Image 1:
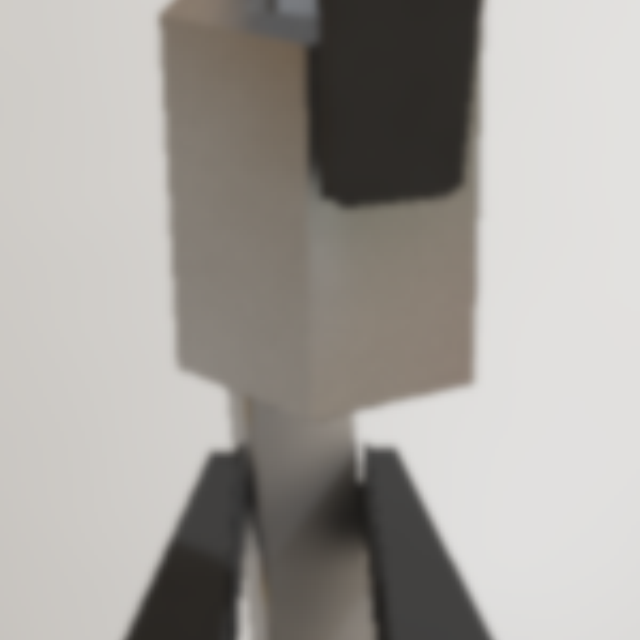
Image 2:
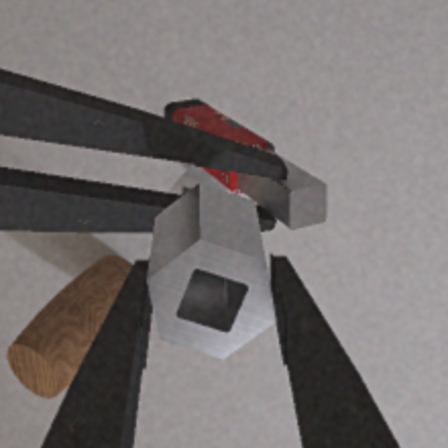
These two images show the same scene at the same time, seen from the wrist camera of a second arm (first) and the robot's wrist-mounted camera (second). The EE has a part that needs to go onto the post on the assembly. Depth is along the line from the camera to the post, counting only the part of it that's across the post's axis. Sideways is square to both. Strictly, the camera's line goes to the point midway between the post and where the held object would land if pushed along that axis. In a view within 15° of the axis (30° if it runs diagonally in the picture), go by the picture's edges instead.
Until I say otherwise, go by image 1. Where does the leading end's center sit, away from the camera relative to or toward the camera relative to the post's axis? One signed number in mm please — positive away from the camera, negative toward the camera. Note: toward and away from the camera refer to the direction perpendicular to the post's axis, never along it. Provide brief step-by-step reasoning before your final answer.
Image 1: leading end at (334, 338), post at (286, 372)
Image 2: leading end at (209, 234), post at (308, 206)
Let g be the gap along the axis, d the offset away from image 1's camera, and s the offset to the right in image 1
s ≈ 5.3 mm
In image 1 it looks 2.6 mm out along the axis: 1.0 g + 0.09 d = 2.6
In image 2 it looks -17.2 mm out along the axis: 0.65 g + 0.67 d + 0.37 s = -17.2
Solving: g = 5.7 mm, d = -34.1 mm
So: -34.1
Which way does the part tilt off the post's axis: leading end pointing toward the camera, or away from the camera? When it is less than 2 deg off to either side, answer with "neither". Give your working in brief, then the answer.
If it were straight, the part would be seen about 86° from end-on
It's seen about 62° from end-on
Its back end leans 86 - 62 = 24° toward the camera, so its leading end points away from the camera
So: away
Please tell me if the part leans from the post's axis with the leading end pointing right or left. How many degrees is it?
left, 4 deg
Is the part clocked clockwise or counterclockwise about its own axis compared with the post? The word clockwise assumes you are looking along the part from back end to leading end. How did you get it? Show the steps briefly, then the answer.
Across its leading end, its midline runs from (195, 331) to (477, 346)
Matched to the post, that would run from (193, 357) to (469, 321)
So it's rolled about 22° clockwise
So: clockwise
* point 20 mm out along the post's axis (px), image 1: (270, 201)
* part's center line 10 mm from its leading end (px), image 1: (333, 240)
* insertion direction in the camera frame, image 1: [0.10, 0.99, -0.07]
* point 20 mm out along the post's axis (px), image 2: (348, 234)
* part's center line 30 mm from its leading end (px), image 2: (211, 293)
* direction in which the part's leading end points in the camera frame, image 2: [-0.01, -0.30, 0.96]
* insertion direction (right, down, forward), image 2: [-0.41, -0.27, 0.87]
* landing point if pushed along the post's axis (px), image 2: (200, 225)
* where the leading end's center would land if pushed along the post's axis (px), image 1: (341, 402)
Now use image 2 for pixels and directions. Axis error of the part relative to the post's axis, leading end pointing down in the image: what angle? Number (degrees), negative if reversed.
-16
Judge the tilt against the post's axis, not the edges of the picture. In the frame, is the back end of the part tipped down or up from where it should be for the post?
down
